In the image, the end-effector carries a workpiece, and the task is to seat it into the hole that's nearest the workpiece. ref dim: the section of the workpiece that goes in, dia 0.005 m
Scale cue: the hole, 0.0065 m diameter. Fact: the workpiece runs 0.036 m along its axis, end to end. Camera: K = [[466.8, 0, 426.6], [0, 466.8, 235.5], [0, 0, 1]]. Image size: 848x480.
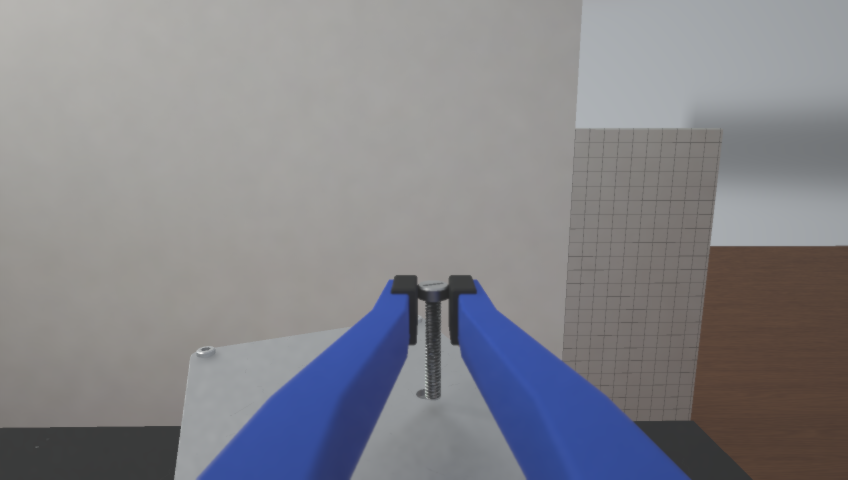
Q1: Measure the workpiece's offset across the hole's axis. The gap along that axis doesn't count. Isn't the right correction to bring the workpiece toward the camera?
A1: No

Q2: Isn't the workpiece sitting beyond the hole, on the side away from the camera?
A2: No

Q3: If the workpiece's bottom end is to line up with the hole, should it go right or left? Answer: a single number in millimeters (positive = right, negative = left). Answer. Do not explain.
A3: -2.2

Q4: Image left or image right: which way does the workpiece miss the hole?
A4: Image right
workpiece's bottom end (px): x=433, y=396
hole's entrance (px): x=426, y=394
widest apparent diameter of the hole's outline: 20 px
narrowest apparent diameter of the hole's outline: 10 px
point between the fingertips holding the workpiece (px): x=433, y=300
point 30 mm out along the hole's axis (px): x=426, y=304
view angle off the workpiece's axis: 60 deg
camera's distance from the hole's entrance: 15.8 cm
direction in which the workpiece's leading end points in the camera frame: [0.00, 0.98, 0.18]
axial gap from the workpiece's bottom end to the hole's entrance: 2.5 mm
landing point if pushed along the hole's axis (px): x=433, y=404
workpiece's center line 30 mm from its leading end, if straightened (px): x=433, y=303
